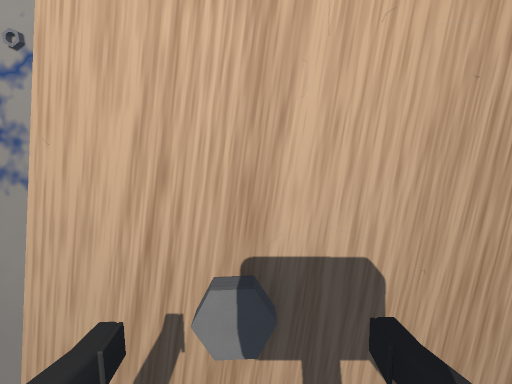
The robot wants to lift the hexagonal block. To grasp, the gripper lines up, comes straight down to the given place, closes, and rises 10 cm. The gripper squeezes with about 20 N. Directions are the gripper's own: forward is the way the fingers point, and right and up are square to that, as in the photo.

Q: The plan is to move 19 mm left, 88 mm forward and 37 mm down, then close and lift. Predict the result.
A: It's held firmly, and lifts cleanly.

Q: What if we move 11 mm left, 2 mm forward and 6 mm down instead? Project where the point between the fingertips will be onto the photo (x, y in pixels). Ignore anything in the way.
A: (218, 348)

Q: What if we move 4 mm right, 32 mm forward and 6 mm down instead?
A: (256, 308)

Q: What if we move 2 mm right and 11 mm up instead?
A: (251, 308)

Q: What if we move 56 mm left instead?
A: (100, 338)

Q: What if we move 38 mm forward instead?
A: (248, 292)

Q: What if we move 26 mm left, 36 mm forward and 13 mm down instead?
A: (195, 319)

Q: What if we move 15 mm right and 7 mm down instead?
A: (287, 351)

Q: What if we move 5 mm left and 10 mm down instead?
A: (233, 361)
